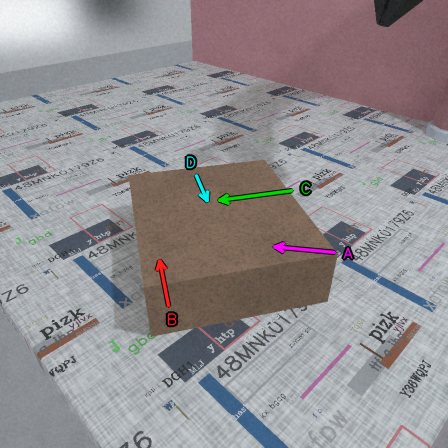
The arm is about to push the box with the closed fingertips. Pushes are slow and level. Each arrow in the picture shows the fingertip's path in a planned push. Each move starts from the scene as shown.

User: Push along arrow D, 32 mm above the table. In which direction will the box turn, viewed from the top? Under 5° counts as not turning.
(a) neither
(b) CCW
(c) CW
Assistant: a

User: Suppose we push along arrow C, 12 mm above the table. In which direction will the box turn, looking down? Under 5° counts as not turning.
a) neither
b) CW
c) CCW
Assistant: c
